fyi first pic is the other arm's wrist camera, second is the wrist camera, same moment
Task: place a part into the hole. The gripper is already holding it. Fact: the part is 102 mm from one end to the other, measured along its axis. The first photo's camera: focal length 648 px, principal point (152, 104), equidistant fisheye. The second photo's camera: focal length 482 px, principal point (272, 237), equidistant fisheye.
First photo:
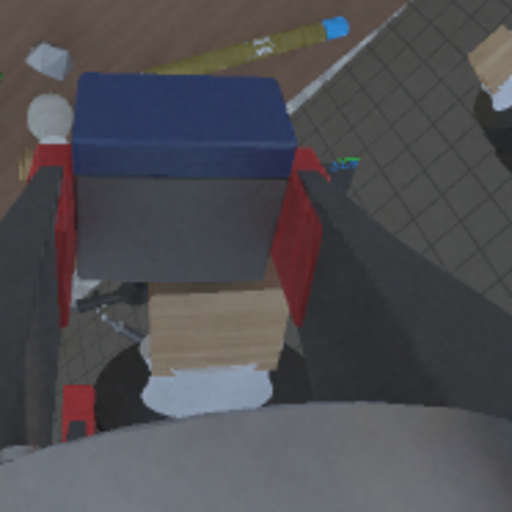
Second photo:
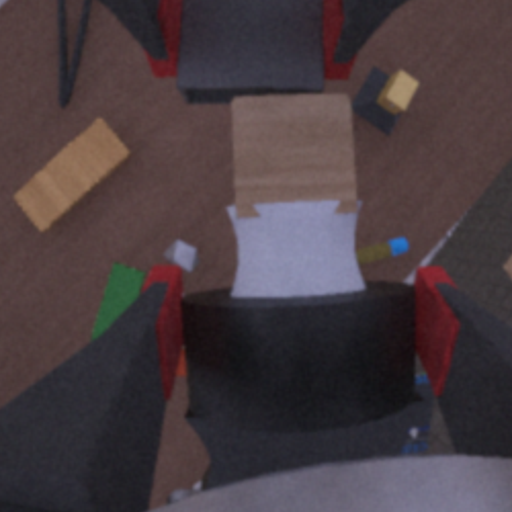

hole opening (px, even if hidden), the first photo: (169, 244)
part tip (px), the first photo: (219, 270)
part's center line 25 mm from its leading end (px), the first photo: (212, 343)
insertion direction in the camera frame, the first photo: [0.05, -0.81, -0.58]
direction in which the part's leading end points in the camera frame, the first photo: [-0.01, -0.83, -0.55]
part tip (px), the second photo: (289, 101)
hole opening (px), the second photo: (250, 97)
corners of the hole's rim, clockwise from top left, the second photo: (184, 89), (315, 91), (308, 105), (192, 103)
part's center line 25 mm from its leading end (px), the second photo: (294, 201)
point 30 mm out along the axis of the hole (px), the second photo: (248, 212)
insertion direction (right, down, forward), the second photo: [0.02, -1.00, -0.05]
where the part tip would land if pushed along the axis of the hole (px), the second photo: (289, 93)
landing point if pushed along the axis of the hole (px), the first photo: (220, 264)

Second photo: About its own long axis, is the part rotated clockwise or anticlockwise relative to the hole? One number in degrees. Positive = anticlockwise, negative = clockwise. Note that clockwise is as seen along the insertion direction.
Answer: 0.0

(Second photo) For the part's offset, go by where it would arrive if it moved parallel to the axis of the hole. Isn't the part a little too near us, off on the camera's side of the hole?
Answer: Yes

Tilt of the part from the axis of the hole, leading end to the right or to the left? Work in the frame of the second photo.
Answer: left

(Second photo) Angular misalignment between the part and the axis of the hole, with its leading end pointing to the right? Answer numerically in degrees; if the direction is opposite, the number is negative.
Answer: -3.7

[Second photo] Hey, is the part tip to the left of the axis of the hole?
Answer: no

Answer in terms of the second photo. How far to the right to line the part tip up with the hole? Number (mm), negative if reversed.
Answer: -9.9

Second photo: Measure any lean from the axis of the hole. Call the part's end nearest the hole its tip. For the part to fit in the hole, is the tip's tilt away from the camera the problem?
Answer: Yes
